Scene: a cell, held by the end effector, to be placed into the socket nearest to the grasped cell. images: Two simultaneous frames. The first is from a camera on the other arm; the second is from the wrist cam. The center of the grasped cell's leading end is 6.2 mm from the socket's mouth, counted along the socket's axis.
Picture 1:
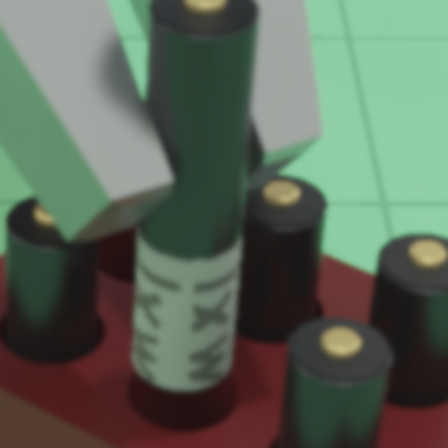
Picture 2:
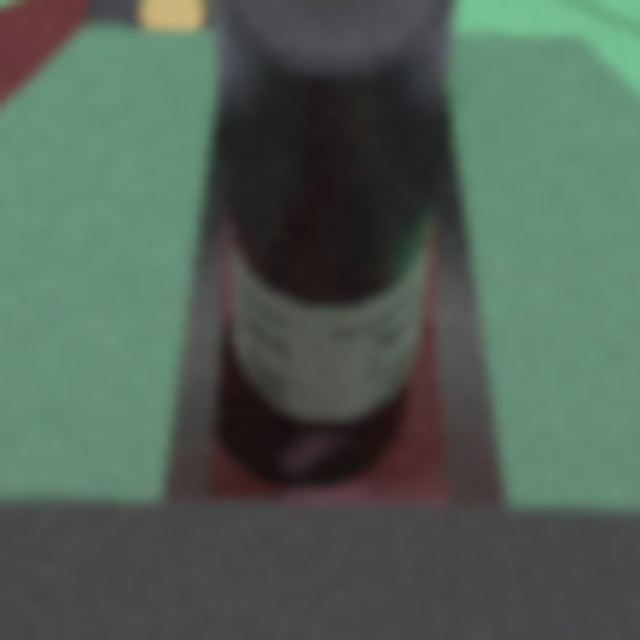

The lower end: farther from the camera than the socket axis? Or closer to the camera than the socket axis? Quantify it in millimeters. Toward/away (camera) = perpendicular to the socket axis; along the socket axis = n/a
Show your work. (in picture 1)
Picture 1: lower end at (181, 360), socket at (183, 393)
Picture 2: lower end at (327, 331), socket at (305, 386)
Let g be the gap along the axis, d the offset away from picture 1's camera, and s the offset to the right in picture 1
s ≈ -0.4 mm
In picture 1 it looks 3.5 mm out along the axis: 0.75 g + 0.67 d = 3.5
In picture 2 it looks 3.0 mm out along the axis: 0.31 g - 0.8 d + 0.52 s = 3.0
Solving: g = 6.1 mm, d = -1.6 mm
Answer: Closer, 1.6 mm
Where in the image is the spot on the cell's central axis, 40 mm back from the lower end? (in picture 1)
(202, 42)
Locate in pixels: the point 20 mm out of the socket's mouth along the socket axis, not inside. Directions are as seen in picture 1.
(192, 249)
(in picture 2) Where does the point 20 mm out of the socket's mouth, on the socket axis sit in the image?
(306, 261)
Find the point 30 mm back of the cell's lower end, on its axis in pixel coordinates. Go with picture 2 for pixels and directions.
(331, 105)
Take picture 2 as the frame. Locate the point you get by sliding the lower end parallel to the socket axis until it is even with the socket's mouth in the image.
(326, 366)
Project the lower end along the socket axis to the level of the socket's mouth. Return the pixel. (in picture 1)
(179, 402)
